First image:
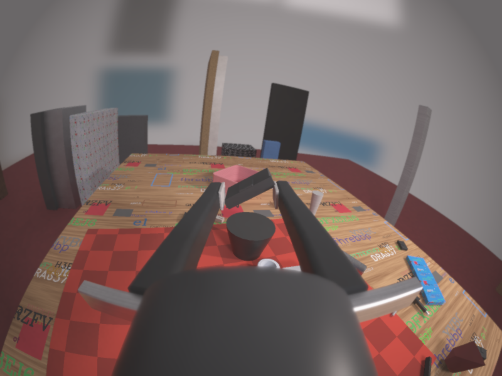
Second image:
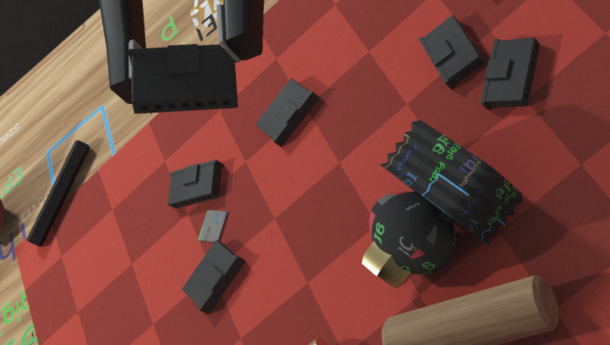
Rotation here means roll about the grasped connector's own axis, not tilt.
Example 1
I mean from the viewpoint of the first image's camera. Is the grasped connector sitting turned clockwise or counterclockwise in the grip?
counterclockwise
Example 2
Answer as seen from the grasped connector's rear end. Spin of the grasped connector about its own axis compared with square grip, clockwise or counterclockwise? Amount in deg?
counterclockwise, 28°
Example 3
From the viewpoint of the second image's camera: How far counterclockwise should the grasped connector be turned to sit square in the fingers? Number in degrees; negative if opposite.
28
